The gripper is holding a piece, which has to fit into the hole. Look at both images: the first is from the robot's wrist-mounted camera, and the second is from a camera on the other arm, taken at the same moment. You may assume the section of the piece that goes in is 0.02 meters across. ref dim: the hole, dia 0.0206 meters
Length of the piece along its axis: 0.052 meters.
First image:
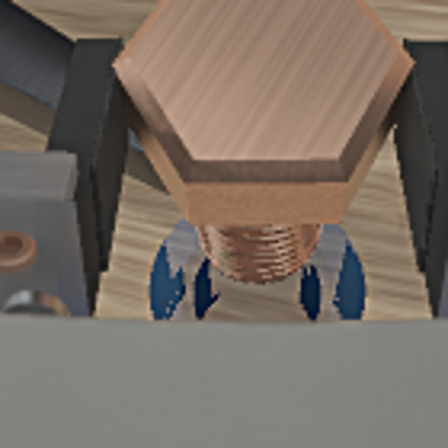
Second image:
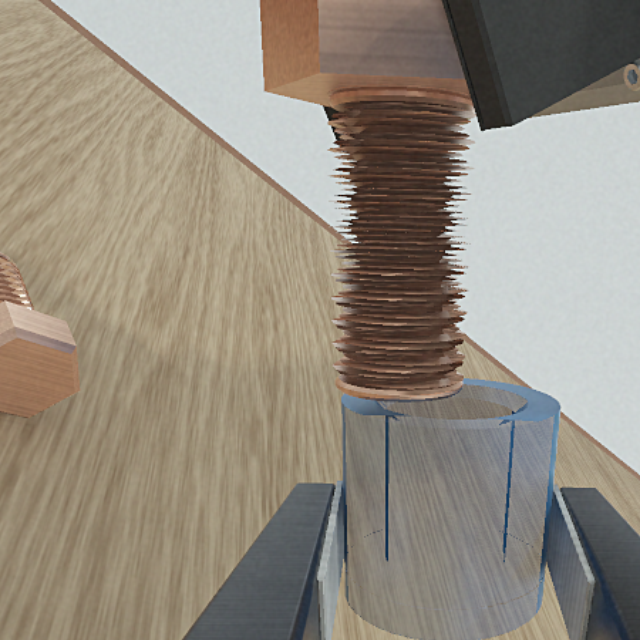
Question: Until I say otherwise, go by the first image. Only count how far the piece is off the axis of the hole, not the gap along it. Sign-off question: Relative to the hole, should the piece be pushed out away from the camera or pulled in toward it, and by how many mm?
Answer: In toward the camera, 9.2 mm
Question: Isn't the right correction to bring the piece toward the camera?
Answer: Yes
